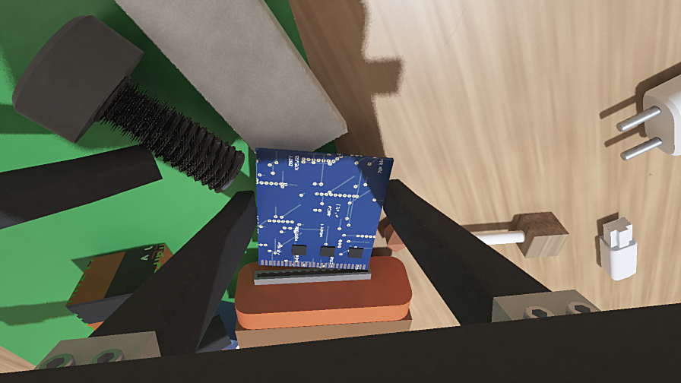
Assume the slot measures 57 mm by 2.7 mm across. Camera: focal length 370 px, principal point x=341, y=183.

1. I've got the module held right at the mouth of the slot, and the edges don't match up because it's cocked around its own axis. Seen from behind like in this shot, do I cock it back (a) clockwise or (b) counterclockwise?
b
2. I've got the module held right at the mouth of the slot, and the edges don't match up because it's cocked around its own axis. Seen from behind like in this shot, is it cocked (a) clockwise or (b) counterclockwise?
a
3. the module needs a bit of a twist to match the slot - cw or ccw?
ccw
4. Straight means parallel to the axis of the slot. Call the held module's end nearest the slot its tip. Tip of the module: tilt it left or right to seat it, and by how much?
Right by 4°
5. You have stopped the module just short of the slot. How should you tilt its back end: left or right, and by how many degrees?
Left, 4°
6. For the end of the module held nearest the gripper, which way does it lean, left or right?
right
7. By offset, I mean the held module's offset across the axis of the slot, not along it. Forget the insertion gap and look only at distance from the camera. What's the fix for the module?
Move it toward the camera.
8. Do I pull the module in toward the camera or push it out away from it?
Pull it in toward the camera, 2 mm.
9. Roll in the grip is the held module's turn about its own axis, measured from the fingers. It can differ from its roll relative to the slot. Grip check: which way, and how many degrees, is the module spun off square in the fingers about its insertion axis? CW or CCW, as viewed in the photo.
CW 3°
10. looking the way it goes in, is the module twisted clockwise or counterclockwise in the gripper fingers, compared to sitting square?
clockwise
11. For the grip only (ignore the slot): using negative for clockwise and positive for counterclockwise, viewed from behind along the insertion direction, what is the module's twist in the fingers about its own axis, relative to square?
-3°
